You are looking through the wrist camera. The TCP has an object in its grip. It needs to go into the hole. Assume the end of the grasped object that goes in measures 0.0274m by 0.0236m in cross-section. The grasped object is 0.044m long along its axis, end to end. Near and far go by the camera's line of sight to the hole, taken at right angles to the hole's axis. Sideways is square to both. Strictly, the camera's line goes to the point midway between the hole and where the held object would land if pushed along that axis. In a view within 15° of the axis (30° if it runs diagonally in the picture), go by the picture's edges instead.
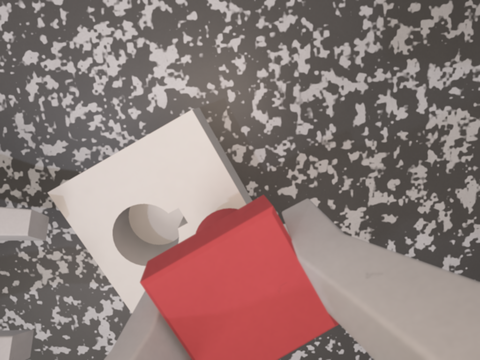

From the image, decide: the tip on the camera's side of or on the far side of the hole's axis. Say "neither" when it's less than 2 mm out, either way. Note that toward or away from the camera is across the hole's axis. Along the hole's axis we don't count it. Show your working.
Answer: Tip at (228,240), hole at (145,235)
Gap along the axis ≈ 6.6 mm
Pushed straight in, it lands at (229,233)
Its miss has a component of 30.1 px towards the camera
Scale that way ≈ 2.61 px/mm
Offset = 30.1 / 2.61 = 11.5 mm
Answer: camera's side
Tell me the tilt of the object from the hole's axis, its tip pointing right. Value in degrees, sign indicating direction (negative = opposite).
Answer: -4
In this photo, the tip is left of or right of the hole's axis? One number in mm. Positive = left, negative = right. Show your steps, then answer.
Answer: Tip at (228,240), hole at (145,235)
Gap along the axis ≈ 6.6 mm
Pushed straight in, it lands at (229,233)
Its miss has a component of 77.7 px right
Scale that way ≈ 2.8 px/mm
Offset = 77.7 / 2.8 = 27.8 mm
Answer: -27.8
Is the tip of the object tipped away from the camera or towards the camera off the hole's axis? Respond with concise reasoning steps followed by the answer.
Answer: Tip at (228,240)
30 mm back along its center line: (237,279)
If it were straight, that would be at (225,286)
The difference has a component of 10.2 px towards the camera
At about 3.54 px/mm, that's 10.2 / 3.54 = 2.9 mm
Its back end leans asin(2.9 / 30) = 6° that way, so its tip points away from the camera
Answer: away
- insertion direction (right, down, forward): [0.00, -0.23, 0.97]
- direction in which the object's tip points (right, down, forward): [-0.11, -0.17, 0.98]
